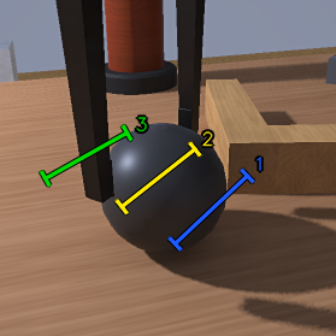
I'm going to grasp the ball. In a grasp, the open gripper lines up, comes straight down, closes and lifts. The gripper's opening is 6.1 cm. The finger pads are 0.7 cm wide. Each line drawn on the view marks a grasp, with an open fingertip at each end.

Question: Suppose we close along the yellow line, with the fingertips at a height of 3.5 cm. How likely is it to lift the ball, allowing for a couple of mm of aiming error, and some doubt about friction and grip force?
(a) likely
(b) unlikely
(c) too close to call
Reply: a
